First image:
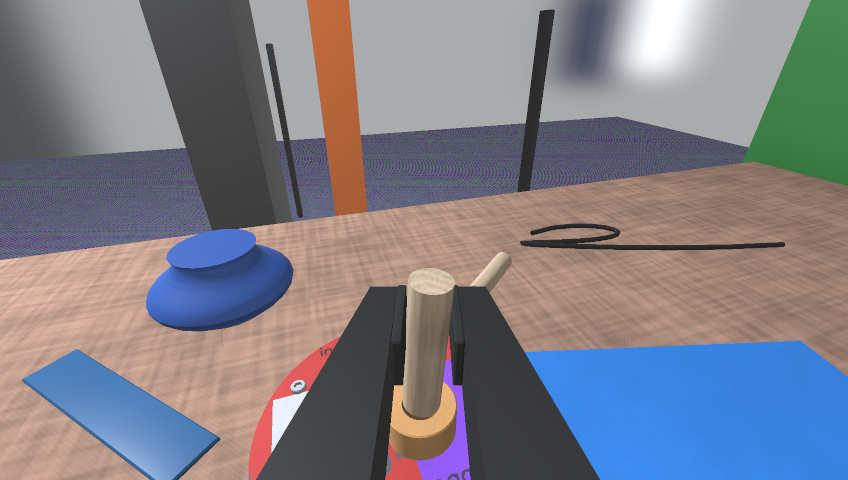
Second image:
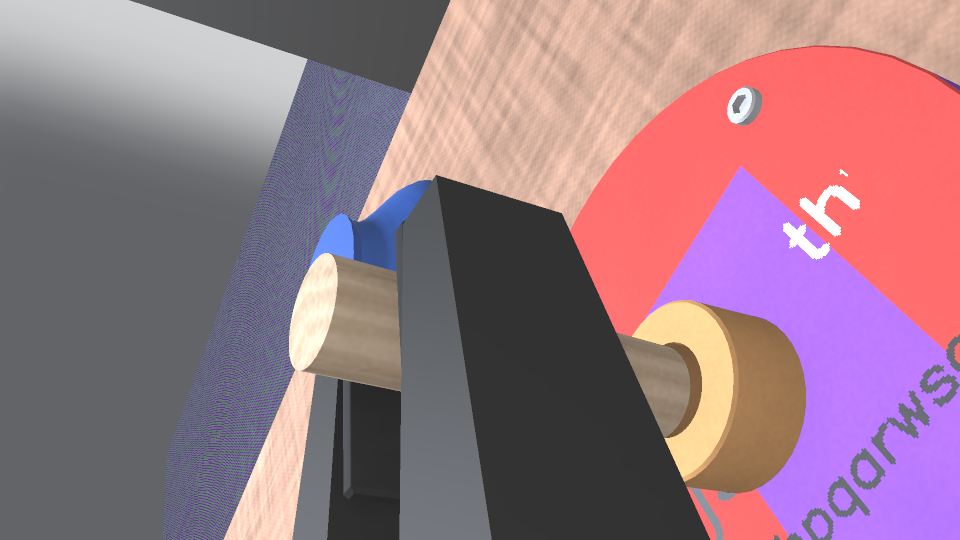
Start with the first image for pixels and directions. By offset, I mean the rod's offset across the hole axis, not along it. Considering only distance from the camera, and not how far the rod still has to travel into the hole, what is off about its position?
It is too close to the camera
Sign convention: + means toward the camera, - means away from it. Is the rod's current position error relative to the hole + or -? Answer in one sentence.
The error is +.
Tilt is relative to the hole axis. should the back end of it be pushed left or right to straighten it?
left
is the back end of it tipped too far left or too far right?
right
